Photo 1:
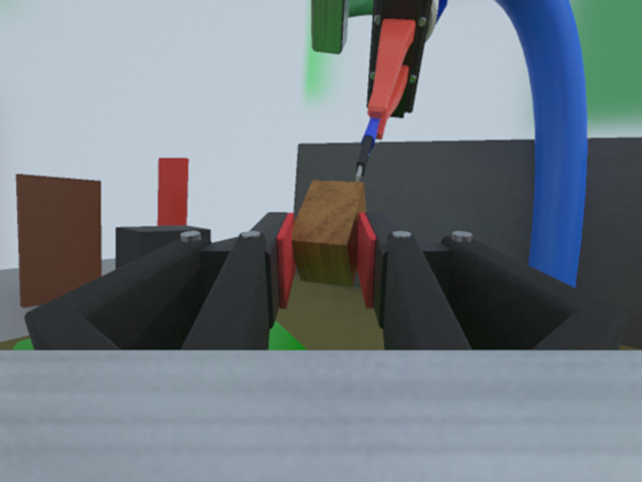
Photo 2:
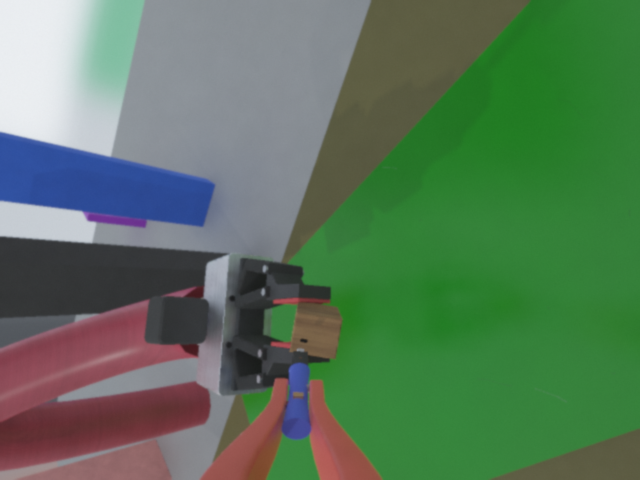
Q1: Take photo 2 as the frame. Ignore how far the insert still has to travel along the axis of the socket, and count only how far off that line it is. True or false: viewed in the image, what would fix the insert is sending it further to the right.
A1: True

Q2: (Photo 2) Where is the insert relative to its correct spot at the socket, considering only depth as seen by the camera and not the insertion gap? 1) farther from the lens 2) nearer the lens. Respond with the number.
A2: 1
